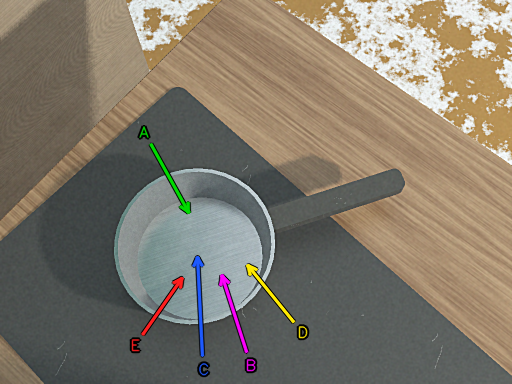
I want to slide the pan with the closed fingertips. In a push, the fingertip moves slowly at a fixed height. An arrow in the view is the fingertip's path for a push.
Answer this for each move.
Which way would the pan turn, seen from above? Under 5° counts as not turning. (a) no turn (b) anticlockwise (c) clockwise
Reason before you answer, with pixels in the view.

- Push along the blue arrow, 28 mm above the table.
Center of mass: (207, 249)
Path: (202, 355) to (197, 257)
Looking along the push, its line passes 9 mm left of the center of mass.
Pushing on the left turns it clockwise.
Answer: c
